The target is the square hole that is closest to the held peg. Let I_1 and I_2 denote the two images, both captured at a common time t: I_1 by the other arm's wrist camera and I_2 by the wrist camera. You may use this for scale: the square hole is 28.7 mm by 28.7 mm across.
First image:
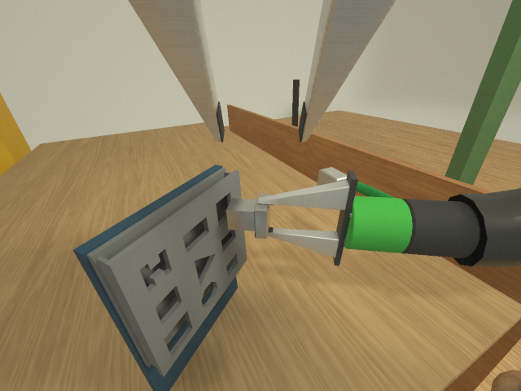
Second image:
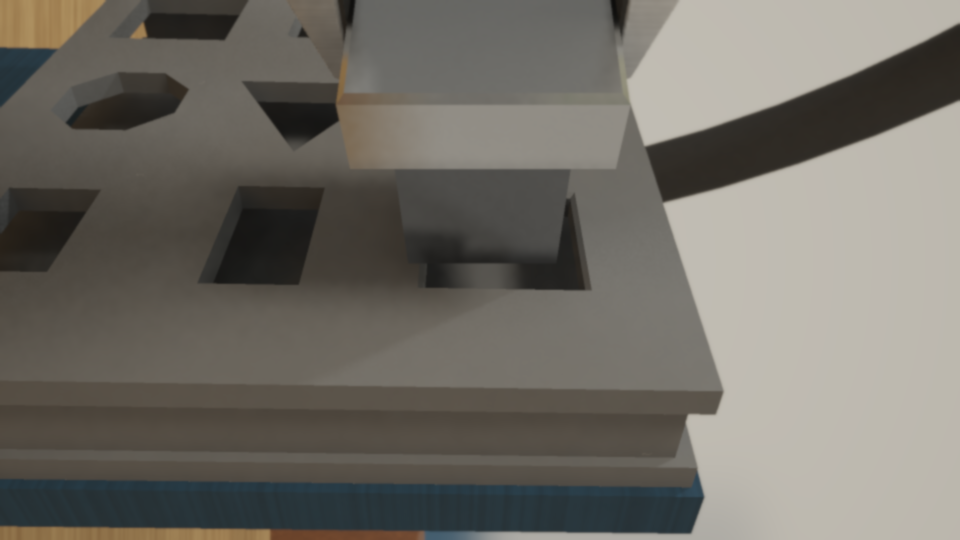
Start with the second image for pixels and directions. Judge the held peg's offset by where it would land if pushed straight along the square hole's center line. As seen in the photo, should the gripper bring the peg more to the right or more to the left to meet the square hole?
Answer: It should bring it more to the right.
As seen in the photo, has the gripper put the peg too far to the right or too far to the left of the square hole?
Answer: It has put it too far to the left.
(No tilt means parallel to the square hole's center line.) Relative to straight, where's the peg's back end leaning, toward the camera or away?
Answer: It's leaning toward the camera.
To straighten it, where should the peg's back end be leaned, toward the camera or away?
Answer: It should be leaned away from the camera.
